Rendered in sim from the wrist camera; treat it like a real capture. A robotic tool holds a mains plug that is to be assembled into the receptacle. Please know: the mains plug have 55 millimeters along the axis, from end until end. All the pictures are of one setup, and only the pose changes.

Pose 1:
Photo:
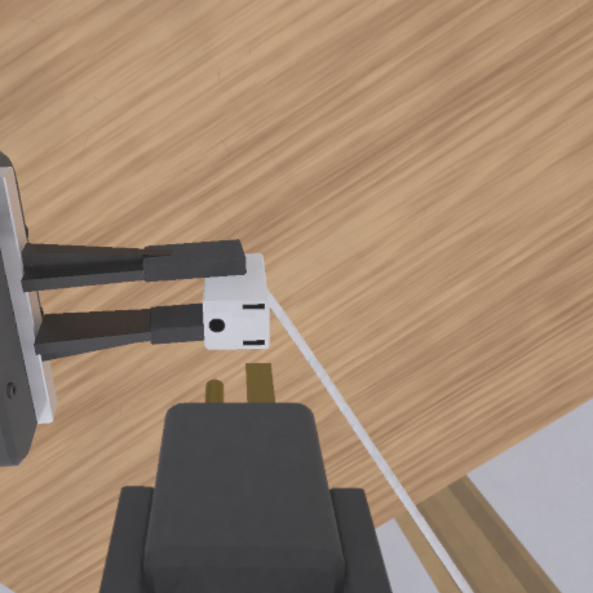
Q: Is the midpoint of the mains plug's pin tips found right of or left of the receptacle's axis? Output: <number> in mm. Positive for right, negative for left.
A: 0

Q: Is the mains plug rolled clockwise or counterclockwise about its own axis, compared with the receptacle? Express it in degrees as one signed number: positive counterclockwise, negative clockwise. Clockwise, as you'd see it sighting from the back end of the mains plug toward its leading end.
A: 0

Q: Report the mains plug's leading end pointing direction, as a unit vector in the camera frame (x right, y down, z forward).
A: [0.06, -0.39, 0.92]

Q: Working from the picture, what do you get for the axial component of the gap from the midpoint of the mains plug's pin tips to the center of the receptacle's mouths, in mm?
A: 27

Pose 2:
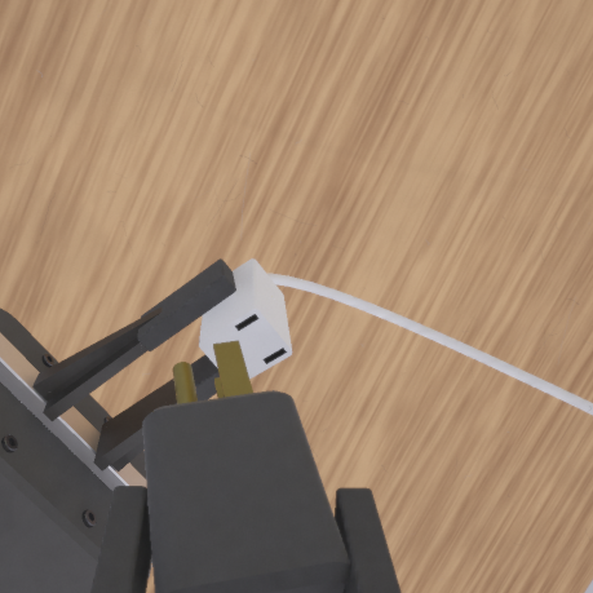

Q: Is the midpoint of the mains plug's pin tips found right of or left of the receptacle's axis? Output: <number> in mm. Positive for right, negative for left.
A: -10

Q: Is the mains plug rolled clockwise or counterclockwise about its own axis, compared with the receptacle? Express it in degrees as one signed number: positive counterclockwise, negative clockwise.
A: -35

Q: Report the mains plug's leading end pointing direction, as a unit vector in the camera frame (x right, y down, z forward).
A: [-0.14, -0.57, 0.81]

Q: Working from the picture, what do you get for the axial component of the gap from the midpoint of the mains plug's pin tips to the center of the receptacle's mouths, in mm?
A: 12

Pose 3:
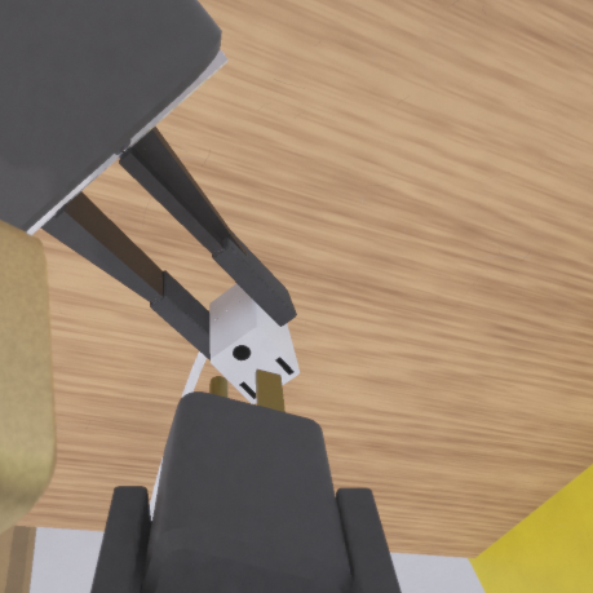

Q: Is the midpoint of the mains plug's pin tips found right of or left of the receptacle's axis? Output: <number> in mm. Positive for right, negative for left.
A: -4

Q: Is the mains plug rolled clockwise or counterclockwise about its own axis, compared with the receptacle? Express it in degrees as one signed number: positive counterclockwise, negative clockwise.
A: 35

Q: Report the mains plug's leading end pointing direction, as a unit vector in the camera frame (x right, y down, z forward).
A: [0.08, -0.37, 0.92]

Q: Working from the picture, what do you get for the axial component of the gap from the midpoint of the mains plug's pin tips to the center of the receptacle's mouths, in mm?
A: 12

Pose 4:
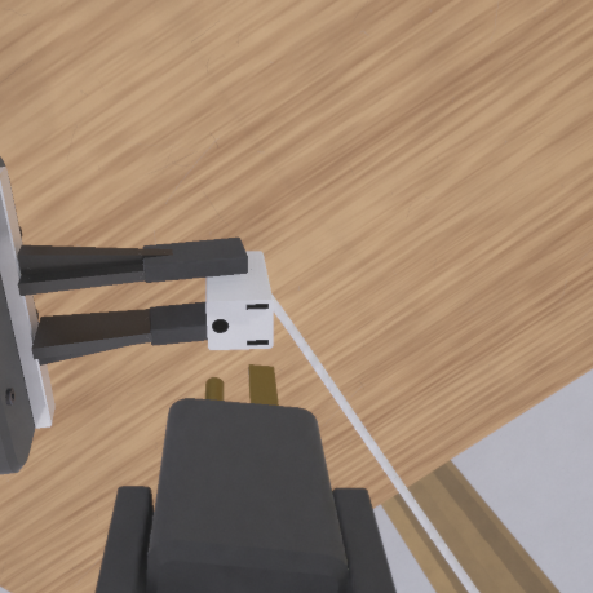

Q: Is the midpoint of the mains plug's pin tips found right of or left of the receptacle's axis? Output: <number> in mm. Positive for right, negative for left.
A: -2

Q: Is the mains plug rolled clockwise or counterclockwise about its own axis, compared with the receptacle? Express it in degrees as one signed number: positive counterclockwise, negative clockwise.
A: -7

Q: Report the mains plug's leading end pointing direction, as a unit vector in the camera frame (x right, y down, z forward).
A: [0.06, -0.39, 0.92]

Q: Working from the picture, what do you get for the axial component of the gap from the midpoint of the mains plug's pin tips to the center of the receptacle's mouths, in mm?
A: 25

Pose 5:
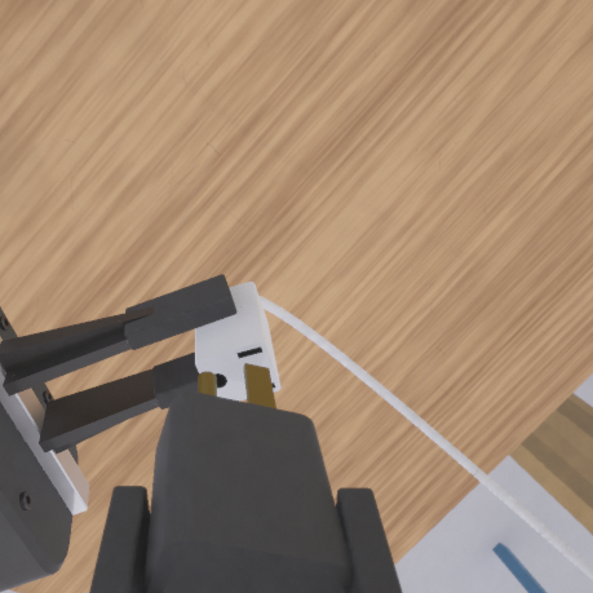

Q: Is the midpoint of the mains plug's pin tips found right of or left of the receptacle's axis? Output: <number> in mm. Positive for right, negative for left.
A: -3

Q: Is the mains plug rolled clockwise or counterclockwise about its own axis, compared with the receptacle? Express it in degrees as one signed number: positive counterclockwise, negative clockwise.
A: -34

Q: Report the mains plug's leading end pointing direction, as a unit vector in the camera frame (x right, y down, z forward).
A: [0.00, -0.42, 0.91]

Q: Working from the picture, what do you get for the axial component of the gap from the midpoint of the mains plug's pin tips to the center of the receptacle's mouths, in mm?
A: 8

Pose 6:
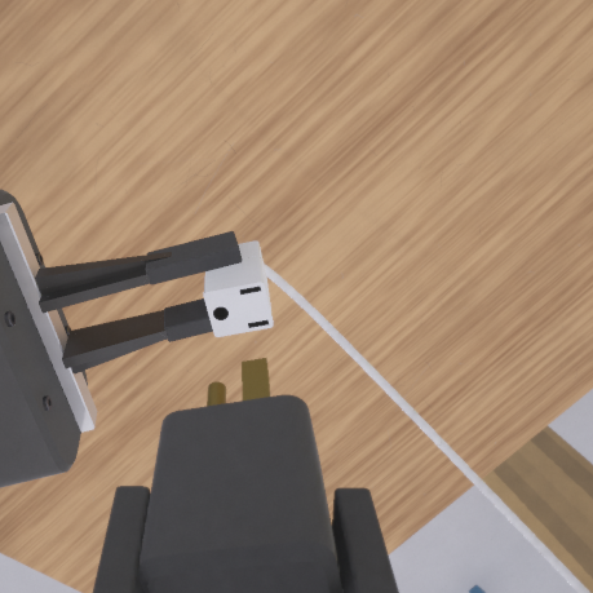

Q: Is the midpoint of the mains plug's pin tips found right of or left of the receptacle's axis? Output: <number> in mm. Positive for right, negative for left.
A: 0

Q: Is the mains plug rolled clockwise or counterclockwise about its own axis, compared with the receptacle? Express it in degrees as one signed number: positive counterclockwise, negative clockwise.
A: 0

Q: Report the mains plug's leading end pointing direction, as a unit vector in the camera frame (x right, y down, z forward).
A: [0.07, -0.40, 0.91]

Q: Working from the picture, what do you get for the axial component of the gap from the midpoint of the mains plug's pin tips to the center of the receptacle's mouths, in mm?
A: 39

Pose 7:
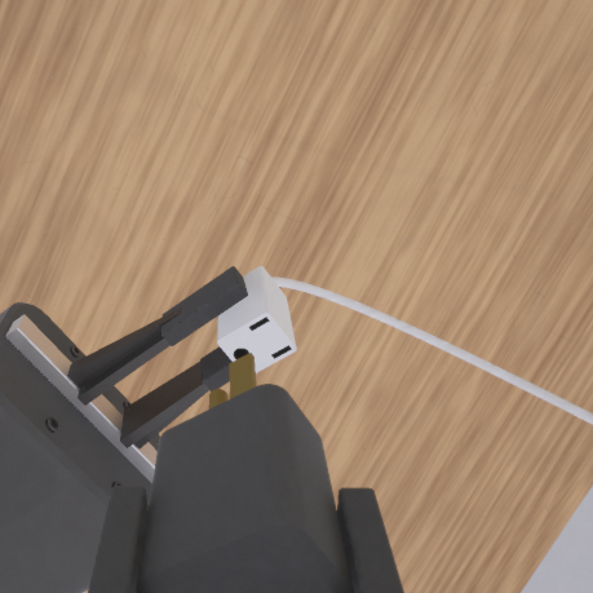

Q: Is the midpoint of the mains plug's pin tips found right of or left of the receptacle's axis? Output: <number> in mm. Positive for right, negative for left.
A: -6

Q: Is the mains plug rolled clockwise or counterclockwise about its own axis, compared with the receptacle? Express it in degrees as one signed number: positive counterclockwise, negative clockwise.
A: -2

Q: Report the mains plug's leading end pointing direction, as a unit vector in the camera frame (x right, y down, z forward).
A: [0.06, -0.39, 0.92]

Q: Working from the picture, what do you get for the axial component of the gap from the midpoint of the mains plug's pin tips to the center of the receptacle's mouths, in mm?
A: 32

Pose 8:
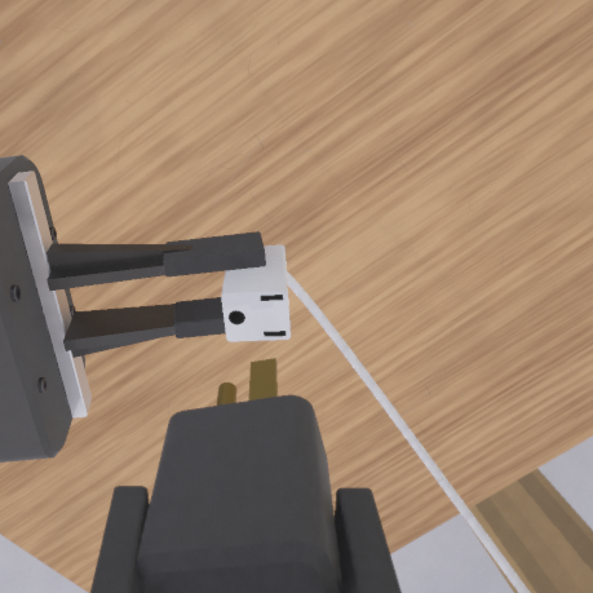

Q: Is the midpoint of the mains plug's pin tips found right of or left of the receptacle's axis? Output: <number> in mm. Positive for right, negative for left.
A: -1

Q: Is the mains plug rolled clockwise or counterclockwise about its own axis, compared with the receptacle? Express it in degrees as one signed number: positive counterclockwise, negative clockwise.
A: 9

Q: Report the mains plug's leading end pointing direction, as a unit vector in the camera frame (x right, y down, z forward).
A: [0.13, -0.40, 0.91]

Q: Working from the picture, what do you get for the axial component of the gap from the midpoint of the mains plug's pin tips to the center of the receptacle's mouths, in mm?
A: 29
